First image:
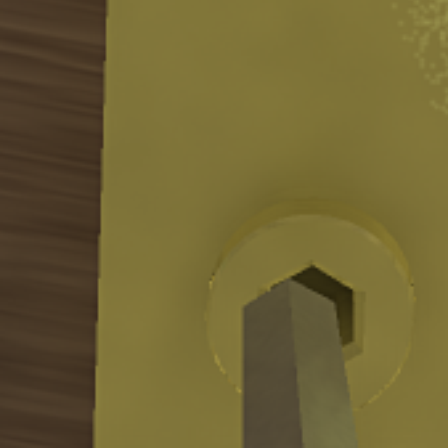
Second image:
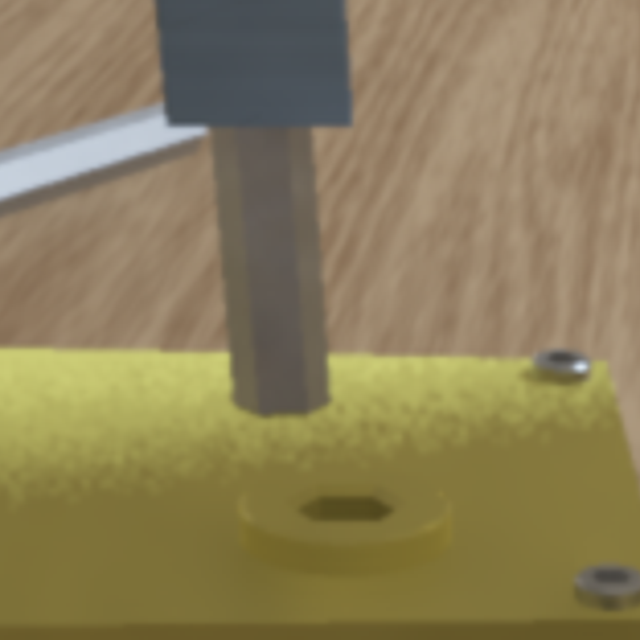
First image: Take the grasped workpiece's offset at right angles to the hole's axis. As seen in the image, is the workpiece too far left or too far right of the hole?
Too far left
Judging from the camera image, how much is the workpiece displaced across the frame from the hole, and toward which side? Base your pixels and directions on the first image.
1.9 mm toward the left
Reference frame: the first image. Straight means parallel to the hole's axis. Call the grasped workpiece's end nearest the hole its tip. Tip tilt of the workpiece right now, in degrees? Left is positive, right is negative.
+5°
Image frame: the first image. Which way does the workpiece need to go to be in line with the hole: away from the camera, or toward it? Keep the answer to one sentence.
It needs to go away from the camera.
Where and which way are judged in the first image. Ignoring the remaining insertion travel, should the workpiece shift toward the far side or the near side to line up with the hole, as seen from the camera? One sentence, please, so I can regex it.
It should shift toward the far side.
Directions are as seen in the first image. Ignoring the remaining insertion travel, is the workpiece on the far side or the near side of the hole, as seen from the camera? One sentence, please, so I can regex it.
It is on the near side.
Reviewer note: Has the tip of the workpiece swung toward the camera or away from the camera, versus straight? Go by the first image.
The tip has swung 3° away from the camera.
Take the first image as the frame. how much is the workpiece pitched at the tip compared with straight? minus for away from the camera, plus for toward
-3°
